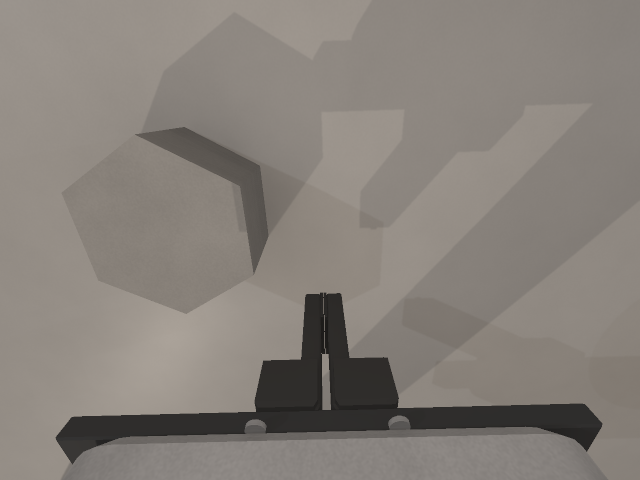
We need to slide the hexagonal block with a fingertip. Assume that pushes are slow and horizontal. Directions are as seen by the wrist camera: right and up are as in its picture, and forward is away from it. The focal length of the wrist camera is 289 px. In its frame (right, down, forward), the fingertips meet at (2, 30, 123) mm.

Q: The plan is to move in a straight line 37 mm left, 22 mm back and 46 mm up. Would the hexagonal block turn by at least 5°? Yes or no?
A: Yes
